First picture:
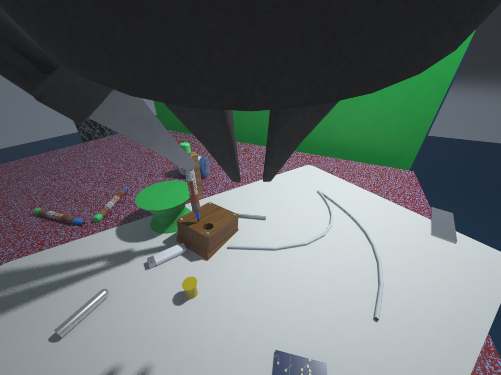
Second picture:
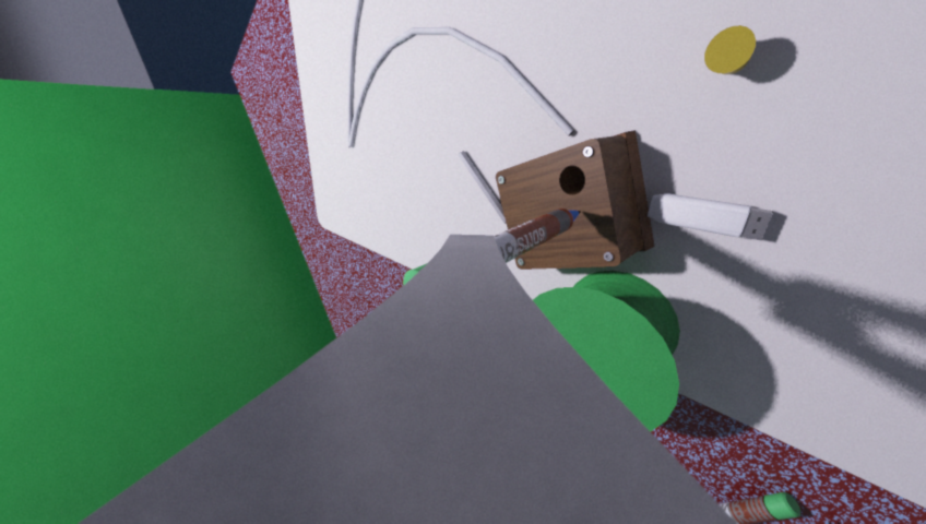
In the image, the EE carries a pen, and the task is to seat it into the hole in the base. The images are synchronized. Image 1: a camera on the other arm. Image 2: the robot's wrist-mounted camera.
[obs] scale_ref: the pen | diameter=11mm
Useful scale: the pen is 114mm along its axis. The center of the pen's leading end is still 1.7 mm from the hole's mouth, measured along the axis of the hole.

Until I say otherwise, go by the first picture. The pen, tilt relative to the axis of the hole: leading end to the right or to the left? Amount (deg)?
6° right
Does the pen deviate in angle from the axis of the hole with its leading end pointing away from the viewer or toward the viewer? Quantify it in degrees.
4° away
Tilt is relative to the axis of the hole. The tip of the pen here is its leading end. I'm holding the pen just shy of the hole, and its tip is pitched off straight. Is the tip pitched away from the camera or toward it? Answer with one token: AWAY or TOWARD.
AWAY
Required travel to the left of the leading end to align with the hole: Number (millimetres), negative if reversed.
-12.6
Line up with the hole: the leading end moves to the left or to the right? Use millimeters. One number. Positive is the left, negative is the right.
-12.6
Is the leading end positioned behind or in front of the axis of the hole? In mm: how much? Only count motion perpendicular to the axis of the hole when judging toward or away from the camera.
10.5 mm behind
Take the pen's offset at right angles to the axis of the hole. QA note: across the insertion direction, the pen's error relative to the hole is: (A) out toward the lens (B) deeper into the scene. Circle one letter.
B
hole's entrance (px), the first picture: [208, 226]
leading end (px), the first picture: [198, 221]
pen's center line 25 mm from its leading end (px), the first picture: [196, 207]
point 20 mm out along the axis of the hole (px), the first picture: [207, 214]
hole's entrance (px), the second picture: [571, 180]
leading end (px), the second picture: [579, 211]
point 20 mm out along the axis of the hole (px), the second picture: [549, 186]
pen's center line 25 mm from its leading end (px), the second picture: [558, 221]
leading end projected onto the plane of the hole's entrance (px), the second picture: [581, 210]
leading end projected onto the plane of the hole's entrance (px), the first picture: [198, 222]
